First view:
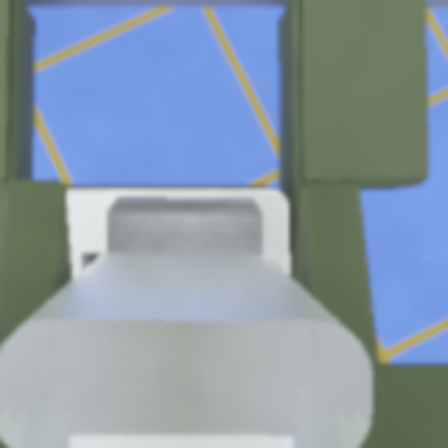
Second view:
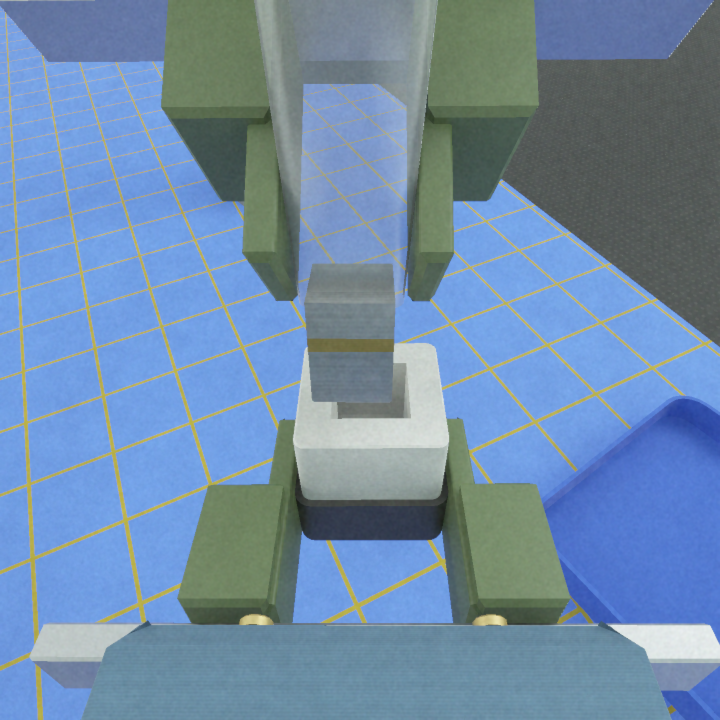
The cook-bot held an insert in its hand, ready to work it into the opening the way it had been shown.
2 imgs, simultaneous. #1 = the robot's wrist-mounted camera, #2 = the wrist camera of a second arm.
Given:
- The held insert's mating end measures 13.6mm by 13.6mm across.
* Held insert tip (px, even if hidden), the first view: [184, 264]
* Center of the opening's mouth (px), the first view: [153, 326]
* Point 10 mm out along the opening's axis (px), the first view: [152, 330]
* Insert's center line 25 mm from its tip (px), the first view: [183, 300]
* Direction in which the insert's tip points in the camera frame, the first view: [-0.02, 0.03, 1.00]
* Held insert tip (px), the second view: [353, 378]
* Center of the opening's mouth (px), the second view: [370, 389]
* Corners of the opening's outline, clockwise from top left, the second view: [334, 363], [406, 362], [411, 418], [330, 418]
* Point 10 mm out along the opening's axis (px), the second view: [370, 353]
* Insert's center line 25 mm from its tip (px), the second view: [350, 250]
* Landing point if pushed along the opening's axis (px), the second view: [354, 413]
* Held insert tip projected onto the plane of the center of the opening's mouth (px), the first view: [183, 264]

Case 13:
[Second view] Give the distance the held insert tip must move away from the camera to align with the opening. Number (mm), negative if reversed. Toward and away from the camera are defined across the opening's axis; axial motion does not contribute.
6.4

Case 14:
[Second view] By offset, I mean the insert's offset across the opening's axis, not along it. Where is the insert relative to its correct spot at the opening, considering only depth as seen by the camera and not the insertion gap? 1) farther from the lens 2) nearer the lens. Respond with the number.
2

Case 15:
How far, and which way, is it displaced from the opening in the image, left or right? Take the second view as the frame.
3.3 mm left

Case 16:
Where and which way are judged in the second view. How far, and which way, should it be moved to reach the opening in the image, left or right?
3.3 mm right

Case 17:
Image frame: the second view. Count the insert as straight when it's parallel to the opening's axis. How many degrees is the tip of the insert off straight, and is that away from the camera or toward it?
7°, toward the camera

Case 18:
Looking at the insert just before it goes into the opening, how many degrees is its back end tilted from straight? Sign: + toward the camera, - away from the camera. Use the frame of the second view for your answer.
-7°

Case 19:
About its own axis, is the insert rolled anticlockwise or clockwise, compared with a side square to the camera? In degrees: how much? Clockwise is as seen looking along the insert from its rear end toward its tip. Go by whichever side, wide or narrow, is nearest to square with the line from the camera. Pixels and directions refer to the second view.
2 degrees clockwise

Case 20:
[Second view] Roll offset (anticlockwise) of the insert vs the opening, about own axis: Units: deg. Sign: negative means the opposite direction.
0

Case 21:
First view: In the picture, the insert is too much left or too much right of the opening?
Too much right
